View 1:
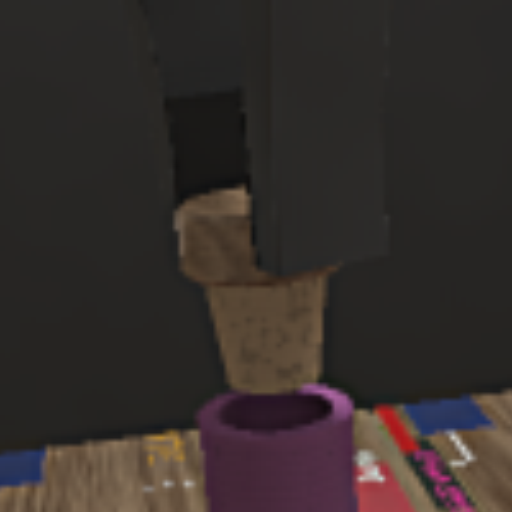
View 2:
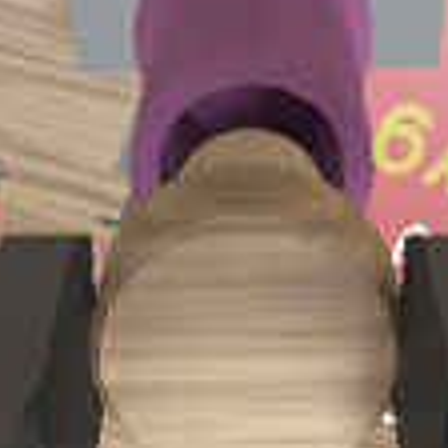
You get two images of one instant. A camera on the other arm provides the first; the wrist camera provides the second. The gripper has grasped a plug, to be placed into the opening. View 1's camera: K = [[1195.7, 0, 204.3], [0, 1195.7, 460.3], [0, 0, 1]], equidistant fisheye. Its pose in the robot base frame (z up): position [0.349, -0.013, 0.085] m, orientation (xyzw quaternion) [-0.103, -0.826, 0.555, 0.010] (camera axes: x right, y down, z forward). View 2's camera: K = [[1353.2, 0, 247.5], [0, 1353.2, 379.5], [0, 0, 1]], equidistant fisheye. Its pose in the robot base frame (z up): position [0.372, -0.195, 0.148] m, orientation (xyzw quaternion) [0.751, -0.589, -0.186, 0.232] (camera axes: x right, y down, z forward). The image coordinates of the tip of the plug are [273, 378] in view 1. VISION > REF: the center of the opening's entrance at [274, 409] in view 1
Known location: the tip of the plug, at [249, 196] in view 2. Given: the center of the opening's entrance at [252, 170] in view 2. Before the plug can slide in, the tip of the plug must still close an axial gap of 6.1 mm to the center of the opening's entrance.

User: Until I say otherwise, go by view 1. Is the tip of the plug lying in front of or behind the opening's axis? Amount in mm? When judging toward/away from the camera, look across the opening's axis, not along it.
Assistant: 0 mm
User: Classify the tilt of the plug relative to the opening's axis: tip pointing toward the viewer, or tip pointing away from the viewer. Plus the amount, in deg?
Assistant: 0°
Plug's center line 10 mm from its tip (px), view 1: [269, 324]
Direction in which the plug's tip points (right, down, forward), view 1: [0.10, 0.92, 0.38]
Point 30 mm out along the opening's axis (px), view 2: [250, 308]
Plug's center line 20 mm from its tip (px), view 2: [248, 290]
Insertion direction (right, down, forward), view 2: [0.01, -0.57, 0.82]
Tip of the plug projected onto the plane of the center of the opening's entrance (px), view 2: [249, 172]
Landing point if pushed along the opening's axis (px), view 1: [276, 410]
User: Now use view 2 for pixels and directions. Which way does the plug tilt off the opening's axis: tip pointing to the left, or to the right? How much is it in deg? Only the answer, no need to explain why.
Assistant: 0°
